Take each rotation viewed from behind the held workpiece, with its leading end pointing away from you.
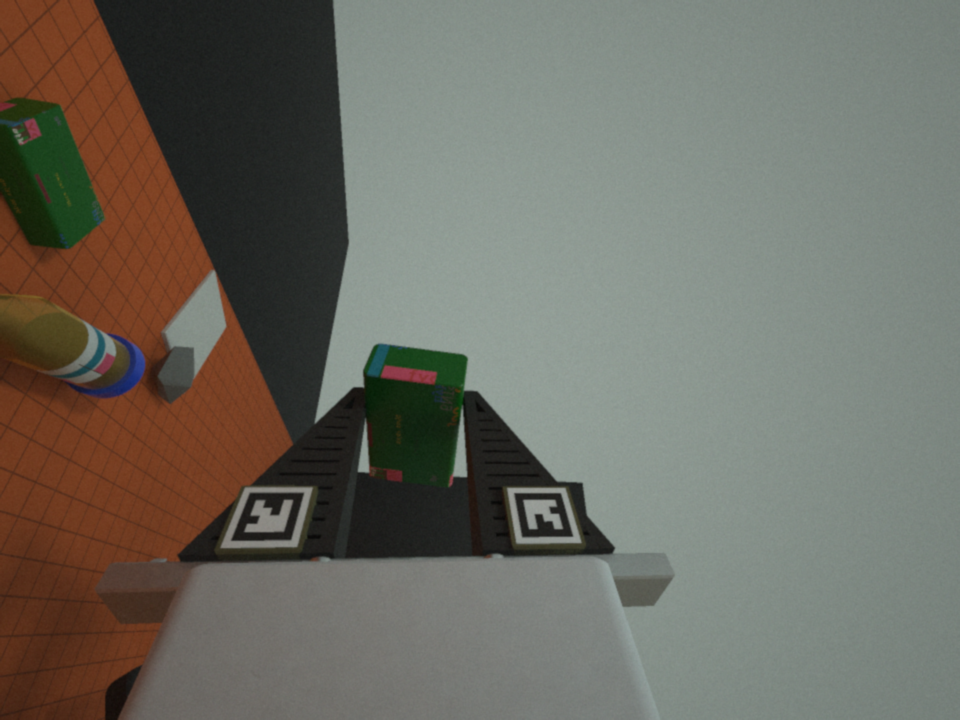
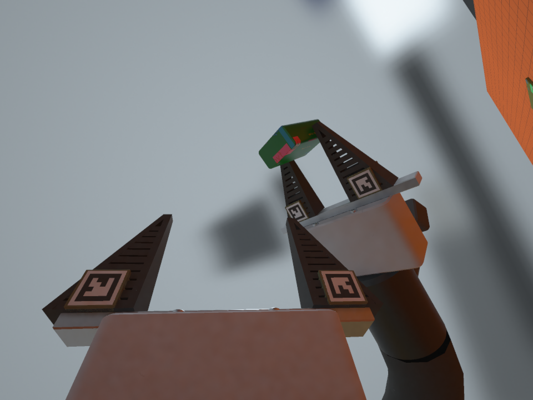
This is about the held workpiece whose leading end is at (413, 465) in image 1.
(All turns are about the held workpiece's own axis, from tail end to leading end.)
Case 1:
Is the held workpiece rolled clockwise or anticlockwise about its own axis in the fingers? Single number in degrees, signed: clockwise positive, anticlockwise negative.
+8.7
